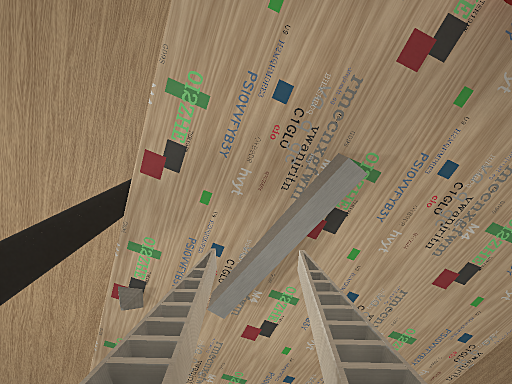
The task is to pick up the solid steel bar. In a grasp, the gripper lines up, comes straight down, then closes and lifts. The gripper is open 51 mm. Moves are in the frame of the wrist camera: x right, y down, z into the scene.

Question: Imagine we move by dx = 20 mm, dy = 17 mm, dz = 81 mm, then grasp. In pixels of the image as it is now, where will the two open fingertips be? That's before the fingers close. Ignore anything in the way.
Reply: [250, 249] and [301, 250]

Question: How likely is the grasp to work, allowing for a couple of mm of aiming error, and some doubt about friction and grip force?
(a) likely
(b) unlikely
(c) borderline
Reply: b
